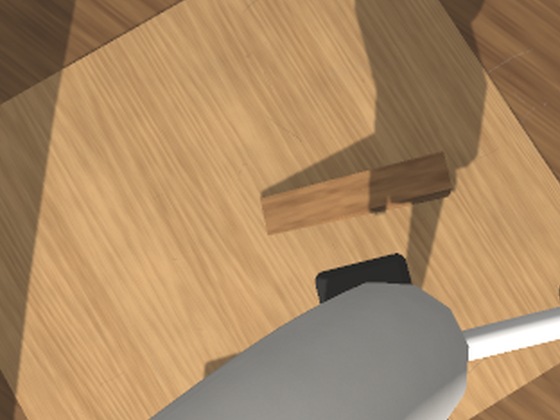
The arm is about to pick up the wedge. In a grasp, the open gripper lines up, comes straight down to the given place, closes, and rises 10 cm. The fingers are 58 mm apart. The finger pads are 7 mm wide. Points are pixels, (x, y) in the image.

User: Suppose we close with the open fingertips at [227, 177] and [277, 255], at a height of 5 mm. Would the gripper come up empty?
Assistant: Yes.
